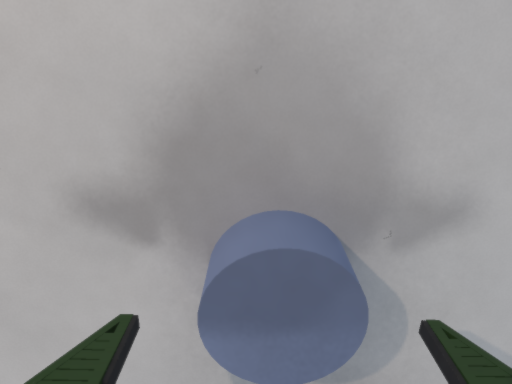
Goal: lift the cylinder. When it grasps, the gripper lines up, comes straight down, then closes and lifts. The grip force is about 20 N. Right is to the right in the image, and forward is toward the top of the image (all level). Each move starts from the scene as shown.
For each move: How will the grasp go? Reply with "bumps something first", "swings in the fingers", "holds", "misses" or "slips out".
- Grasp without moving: misses
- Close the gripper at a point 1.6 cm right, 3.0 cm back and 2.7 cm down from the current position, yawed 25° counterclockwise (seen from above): slips out
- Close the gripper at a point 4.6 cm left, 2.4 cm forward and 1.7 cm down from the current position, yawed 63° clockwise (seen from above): bumps something first
